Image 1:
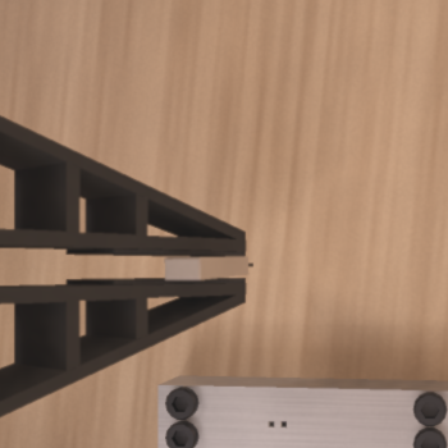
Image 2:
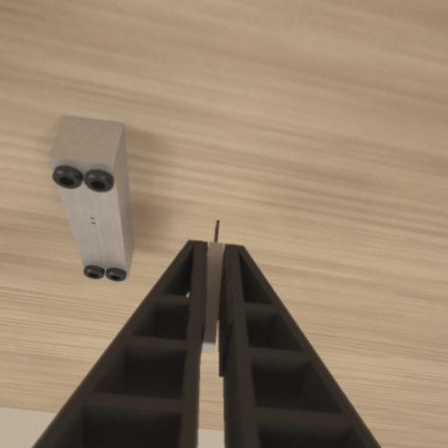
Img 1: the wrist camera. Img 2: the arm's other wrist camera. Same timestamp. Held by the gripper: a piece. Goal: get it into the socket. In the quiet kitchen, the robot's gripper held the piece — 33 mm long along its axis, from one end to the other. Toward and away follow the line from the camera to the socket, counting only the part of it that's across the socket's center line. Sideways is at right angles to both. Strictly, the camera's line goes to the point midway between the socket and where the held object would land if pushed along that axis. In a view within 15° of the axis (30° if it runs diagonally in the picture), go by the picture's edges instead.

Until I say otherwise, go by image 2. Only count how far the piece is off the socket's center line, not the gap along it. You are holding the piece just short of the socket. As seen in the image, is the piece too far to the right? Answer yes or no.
Yes
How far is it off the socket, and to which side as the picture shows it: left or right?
32 mm to the right
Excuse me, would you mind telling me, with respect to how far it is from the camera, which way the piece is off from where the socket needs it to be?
Too near the camera
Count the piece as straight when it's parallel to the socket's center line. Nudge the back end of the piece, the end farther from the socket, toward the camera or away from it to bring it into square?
Away from it
